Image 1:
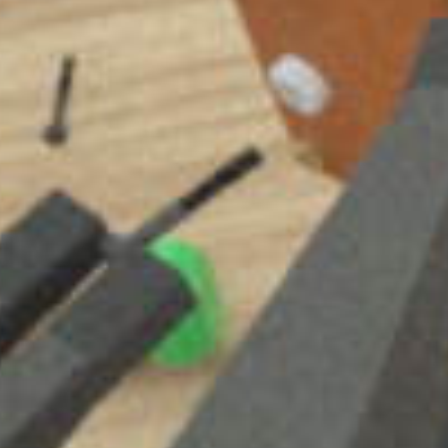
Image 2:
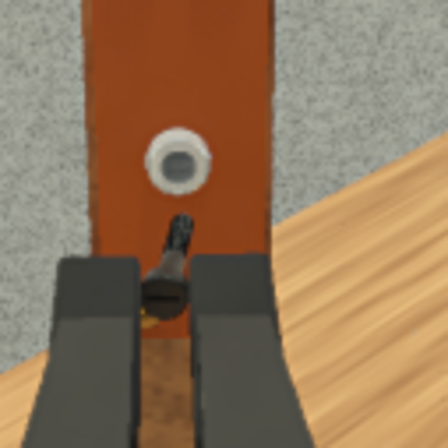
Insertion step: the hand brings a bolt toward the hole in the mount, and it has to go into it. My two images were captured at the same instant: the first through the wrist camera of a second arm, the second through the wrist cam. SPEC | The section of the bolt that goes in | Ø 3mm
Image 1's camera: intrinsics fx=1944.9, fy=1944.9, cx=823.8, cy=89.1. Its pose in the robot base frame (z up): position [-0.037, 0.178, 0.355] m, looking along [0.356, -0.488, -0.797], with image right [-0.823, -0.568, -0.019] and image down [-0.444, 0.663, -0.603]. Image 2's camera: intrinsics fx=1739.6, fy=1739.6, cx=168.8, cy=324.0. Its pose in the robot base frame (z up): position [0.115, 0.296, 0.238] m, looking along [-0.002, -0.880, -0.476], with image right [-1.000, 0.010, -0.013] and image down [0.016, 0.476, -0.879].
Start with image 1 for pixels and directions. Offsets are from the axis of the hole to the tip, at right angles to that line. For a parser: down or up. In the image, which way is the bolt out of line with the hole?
down
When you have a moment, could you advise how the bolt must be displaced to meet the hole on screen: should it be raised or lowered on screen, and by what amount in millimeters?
Raised, 3 mm
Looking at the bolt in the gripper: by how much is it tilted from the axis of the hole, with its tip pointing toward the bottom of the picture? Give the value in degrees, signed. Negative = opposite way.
8
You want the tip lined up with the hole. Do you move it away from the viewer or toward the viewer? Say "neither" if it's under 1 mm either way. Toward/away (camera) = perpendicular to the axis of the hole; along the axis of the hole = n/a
toward
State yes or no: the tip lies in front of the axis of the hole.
no
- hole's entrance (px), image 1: (290, 93)
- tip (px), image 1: (257, 153)
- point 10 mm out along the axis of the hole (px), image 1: (236, 144)
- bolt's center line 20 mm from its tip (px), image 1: (131, 245)
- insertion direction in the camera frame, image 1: [0.57, -0.66, 0.49]
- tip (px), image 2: (182, 224)
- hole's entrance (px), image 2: (178, 167)
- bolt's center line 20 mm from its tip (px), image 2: (166, 286)
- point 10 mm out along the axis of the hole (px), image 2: (179, 200)
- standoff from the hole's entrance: 8 mm
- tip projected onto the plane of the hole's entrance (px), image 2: (181, 197)
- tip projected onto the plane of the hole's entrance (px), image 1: (300, 113)
